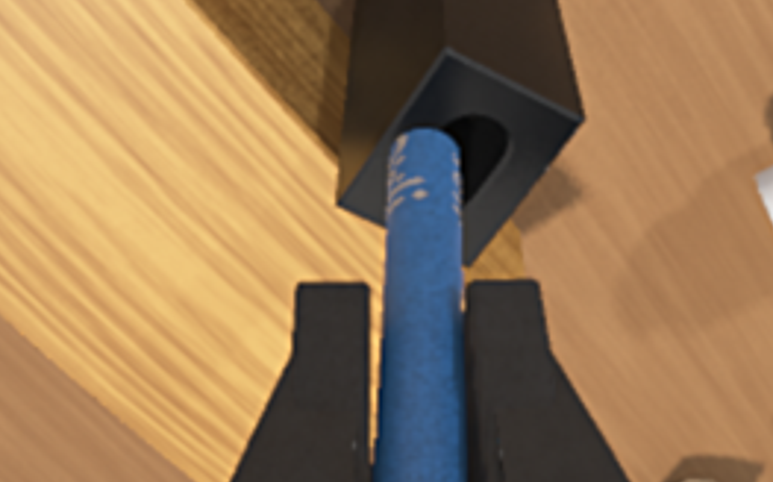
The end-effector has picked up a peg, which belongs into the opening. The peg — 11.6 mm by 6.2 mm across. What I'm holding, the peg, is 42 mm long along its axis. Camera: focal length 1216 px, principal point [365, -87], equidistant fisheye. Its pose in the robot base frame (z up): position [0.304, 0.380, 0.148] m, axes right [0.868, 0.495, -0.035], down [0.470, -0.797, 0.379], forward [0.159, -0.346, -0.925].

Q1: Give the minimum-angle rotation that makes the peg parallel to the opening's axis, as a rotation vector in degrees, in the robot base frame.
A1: [-1, 0, 0]
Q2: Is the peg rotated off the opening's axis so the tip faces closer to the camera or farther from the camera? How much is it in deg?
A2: closer, 0.3 degrees
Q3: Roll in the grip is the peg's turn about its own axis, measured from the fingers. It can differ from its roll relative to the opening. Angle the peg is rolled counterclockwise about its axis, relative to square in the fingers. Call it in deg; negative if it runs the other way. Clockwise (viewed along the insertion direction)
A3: 0.0
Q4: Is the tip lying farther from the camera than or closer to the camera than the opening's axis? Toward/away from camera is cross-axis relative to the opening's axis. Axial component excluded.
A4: closer
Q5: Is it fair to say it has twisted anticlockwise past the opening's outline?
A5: Yes
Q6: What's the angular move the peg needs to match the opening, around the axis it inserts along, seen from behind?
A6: 29.6 degrees clockwise
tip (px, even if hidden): [423, 179]
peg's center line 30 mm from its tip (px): [420, 415]
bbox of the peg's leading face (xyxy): [394, 131, 453, 225]
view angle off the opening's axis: 34.3 degrees
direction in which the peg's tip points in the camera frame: [0.05, -0.38, 0.92]
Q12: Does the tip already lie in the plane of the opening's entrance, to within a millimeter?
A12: no
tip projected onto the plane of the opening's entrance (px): [423, 135]
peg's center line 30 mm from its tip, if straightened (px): [425, 413]
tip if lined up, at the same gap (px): [460, 211]
